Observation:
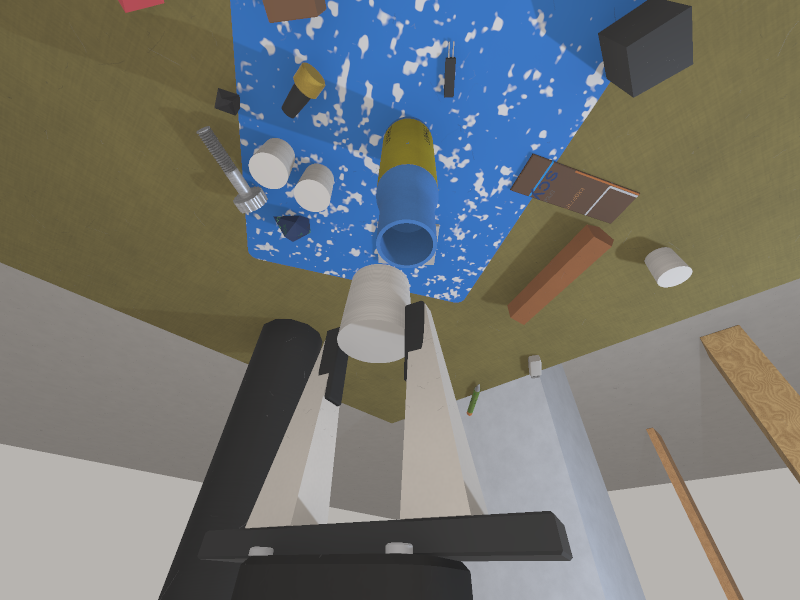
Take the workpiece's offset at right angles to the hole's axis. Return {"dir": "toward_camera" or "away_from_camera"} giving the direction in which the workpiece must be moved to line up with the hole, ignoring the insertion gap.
{"dir": "away_from_camera"}

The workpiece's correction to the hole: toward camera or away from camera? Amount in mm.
Away from camera, 5.2 mm.

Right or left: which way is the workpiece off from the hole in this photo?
It's off to the left.

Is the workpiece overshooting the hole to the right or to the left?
left
